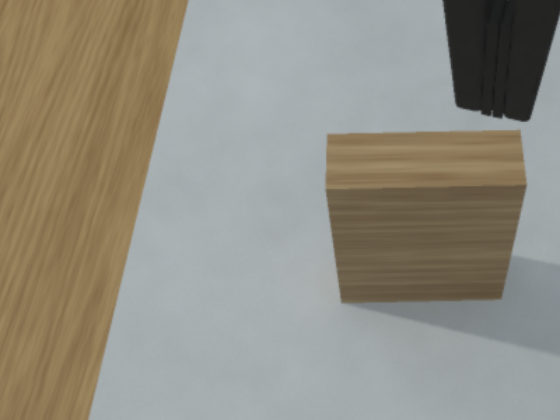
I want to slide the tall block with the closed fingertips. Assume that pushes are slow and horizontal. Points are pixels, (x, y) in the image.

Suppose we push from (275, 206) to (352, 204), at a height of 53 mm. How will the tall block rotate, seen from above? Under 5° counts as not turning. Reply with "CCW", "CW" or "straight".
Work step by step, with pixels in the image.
In the image, it goes mostly right.
The center of mass is at (422, 224). Projected to the push's height, it's at (423, 203).
The push's line passes through the center of mass.
Pushing right, through the center of mass, slides it with almost no turn.
Answer: straight
